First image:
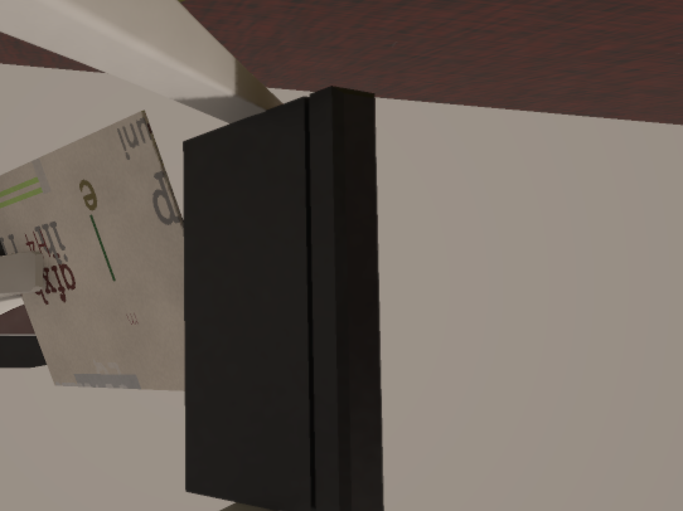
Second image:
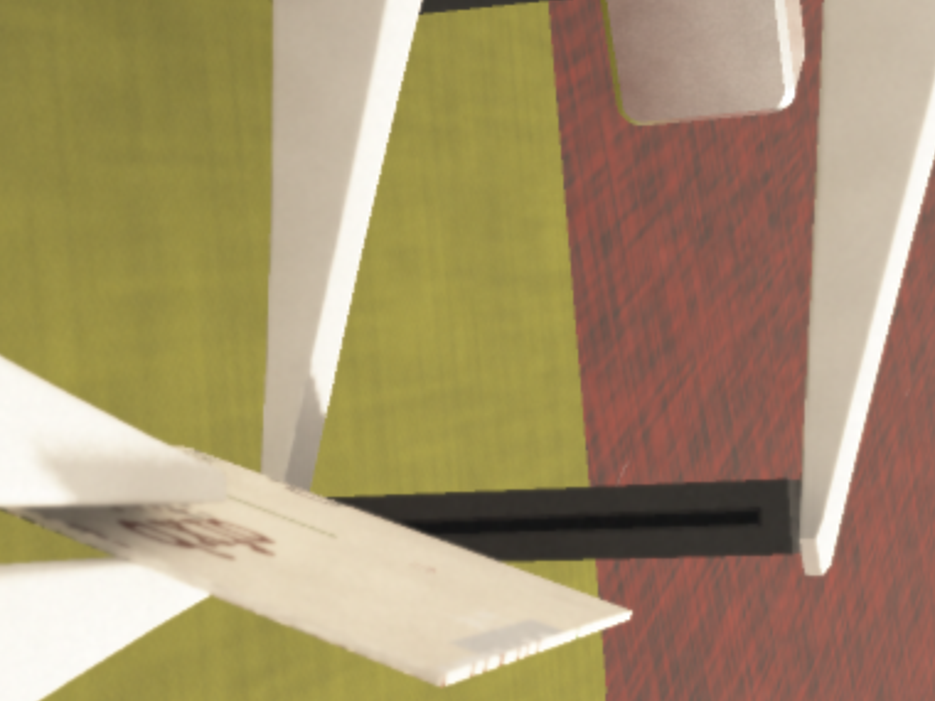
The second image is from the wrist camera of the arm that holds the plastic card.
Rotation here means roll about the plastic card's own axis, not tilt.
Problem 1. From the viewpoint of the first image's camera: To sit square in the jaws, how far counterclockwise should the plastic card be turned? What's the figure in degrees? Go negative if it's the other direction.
-21.9
